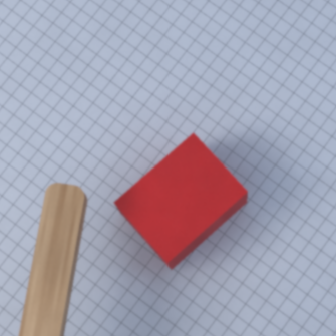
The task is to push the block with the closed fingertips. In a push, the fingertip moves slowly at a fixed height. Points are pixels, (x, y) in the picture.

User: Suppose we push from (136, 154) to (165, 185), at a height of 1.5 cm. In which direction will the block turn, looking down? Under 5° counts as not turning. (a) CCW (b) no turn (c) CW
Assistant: b
